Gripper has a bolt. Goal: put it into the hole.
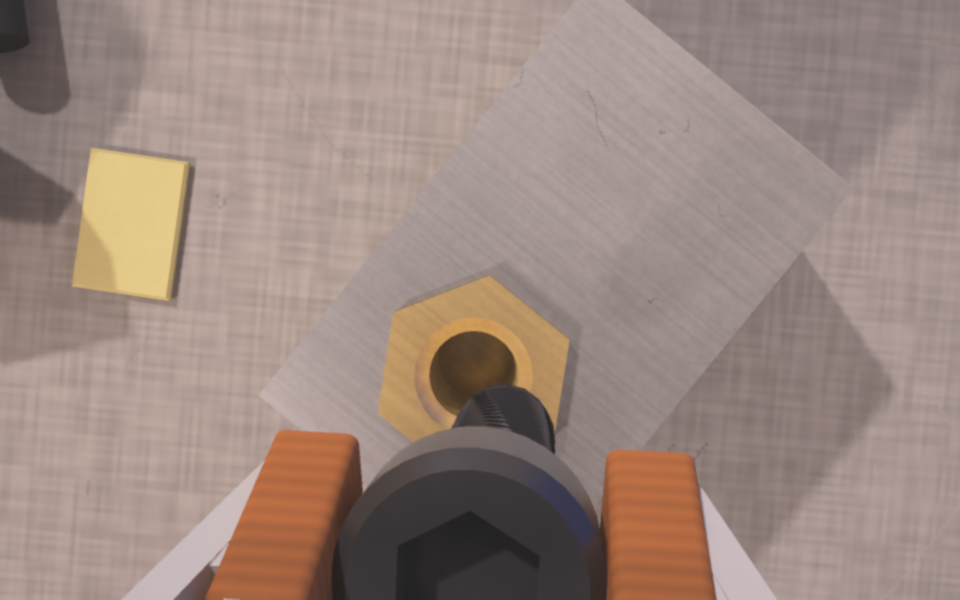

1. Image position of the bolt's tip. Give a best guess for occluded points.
[504, 433]

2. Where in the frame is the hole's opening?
[473, 376]

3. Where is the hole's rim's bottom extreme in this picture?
[473, 421]

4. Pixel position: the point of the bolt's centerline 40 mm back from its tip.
[478, 542]

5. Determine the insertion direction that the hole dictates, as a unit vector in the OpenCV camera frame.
[0.00, -0.03, 1.00]

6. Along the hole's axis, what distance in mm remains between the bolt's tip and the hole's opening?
Hard to tell from nearly end-on: about 14 to 29 mm. A side view would help.

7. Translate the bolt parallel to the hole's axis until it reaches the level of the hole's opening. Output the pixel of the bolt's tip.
[500, 405]

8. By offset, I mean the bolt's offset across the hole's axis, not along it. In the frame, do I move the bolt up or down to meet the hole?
up

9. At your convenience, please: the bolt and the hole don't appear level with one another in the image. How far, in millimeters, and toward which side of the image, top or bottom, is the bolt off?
Toward the bottom, 4.1 mm

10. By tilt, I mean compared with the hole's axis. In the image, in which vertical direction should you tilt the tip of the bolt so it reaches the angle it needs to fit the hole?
Down

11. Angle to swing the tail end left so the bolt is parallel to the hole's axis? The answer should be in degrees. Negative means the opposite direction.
-4

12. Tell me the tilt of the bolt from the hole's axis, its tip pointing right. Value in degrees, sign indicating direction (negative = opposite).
4

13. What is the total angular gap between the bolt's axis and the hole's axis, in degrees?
5°
